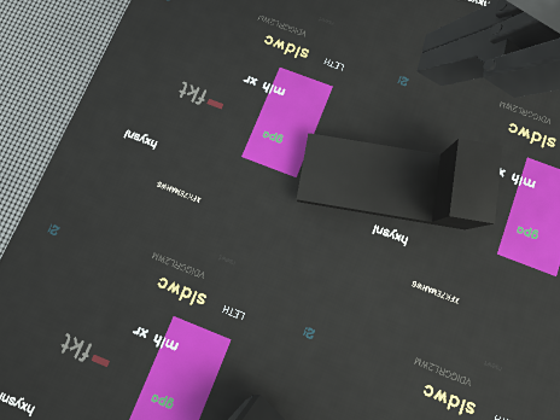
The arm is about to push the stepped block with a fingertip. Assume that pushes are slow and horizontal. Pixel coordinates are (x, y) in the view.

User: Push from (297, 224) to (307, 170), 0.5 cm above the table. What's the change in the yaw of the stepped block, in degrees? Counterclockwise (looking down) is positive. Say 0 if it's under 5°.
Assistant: -21
